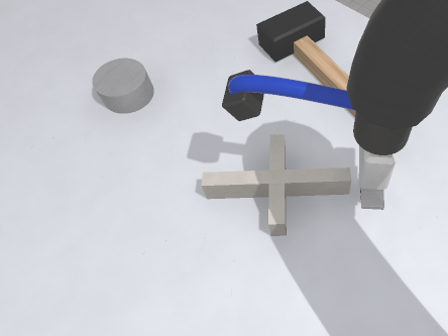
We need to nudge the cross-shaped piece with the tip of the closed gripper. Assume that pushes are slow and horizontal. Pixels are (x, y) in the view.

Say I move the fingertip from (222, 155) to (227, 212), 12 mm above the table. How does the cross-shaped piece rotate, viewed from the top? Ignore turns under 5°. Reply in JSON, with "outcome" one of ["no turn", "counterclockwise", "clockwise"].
{"outcome": "counterclockwise"}
